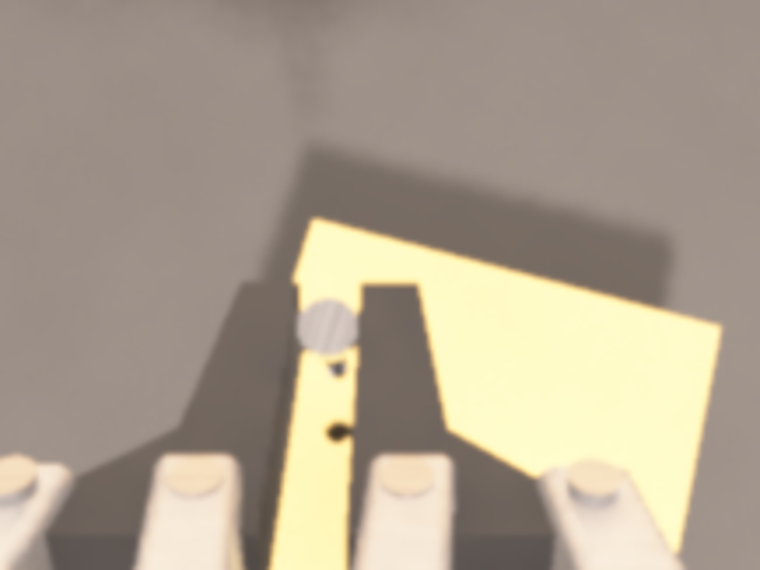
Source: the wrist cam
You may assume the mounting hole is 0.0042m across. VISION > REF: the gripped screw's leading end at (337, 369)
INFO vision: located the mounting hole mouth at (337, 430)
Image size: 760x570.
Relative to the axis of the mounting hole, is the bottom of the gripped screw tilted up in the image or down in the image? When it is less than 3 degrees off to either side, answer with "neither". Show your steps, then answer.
Bottom at (337, 369)
20 mm back along its center line: (328, 331)
If it were straight, that would be at (328, 330)
The difference has a component of 0.7 px down in the image
At about 8.4 px/mm, that's 0.7 / 8.4 = 0.1 mm
Its top leans asin(0.1 / 20) = 0° that way
Final answer: neither

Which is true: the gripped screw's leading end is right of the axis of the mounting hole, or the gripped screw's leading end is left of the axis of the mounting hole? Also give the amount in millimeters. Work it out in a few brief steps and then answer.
Bottom at (337, 369), mounting hole at (337, 430)
Gap along the axis ≈ 24.8 mm
Pushed straight in, it lands at (346, 404)
Its miss has a component of 8.5 px right
Scale that way ≈ 6.27 px/mm
Offset = 8.5 / 6.27 = 1.4 mm
Final answer: right, 1.4 mm

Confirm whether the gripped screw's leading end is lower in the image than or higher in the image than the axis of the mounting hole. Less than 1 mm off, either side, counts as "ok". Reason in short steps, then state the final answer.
Bottom at (337, 369), mounting hole at (337, 430)
Gap along the axis ≈ 24.8 mm
Pushed straight in, it lands at (346, 404)
Its miss has a component of 25.9 px up in the image
Scale that way ≈ 6.21 px/mm
Offset = 25.9 / 6.21 = 4.2 mm
Final answer: higher
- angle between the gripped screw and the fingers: 47 degrees
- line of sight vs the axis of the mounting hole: 10 degrees
